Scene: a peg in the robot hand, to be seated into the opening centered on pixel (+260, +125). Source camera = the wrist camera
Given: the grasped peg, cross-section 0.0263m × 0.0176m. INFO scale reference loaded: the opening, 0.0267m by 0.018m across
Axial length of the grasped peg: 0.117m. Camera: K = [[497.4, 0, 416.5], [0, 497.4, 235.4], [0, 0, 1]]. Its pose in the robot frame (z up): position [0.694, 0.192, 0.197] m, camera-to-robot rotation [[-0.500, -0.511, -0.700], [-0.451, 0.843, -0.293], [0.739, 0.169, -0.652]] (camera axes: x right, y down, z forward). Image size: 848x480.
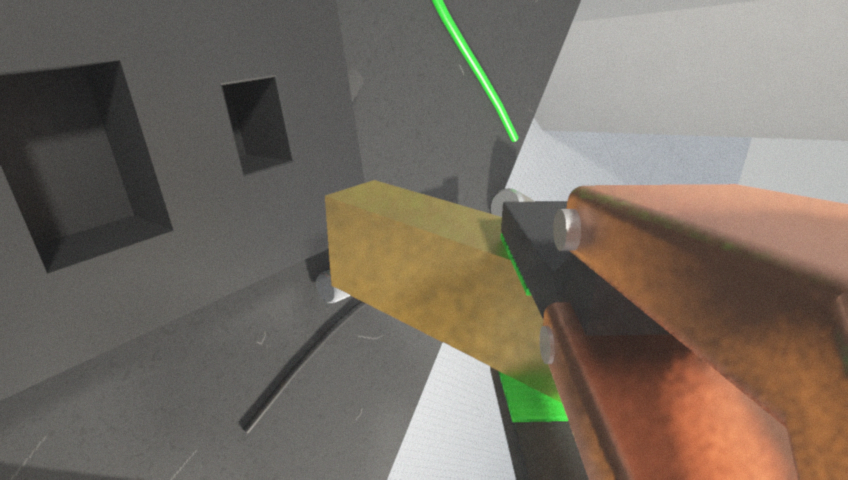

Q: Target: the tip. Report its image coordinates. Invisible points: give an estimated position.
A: [350, 231]
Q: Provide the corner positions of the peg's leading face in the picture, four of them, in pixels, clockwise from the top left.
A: [325, 197], [368, 184], [371, 260], [331, 278]
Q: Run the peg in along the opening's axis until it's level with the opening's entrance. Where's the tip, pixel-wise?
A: [276, 213]
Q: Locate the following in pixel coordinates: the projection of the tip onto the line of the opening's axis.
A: [336, 128]
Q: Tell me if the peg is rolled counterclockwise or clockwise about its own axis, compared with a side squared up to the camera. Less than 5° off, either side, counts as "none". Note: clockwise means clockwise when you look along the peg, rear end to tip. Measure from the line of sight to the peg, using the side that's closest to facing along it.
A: Counterclockwise
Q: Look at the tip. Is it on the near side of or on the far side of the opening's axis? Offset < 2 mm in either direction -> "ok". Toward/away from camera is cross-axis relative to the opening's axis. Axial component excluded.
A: Far side
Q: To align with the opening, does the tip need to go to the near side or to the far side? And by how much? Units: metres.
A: 0.0096 m to the near side
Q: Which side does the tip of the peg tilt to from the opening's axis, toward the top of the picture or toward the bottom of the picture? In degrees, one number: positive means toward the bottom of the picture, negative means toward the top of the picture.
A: -6
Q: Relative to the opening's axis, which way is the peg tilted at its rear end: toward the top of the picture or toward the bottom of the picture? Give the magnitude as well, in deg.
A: 6° down
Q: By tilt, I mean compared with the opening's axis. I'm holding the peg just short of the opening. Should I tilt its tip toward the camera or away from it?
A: Away from the camera.
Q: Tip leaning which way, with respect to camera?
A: Toward the camera.
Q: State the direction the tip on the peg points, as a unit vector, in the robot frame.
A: [0.09, -0.06, -0.99]
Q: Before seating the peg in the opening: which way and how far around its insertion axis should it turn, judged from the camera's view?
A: counterclockwise 3°
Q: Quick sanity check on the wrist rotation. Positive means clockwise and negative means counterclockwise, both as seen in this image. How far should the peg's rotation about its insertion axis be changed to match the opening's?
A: -3°
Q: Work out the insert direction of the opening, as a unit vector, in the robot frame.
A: [0.00, 0.00, -1.00]
